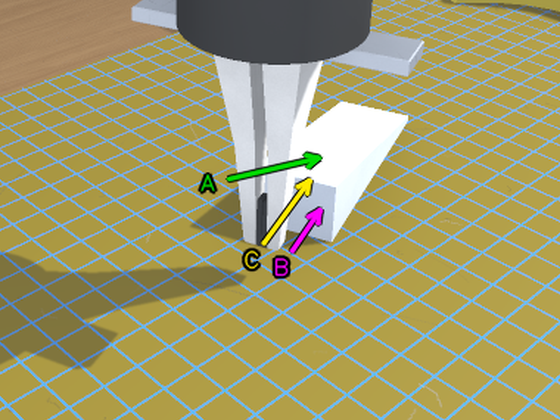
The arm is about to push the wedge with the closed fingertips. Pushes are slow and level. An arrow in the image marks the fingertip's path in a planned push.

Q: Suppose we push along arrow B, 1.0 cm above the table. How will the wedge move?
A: It slides along with almost no turn.
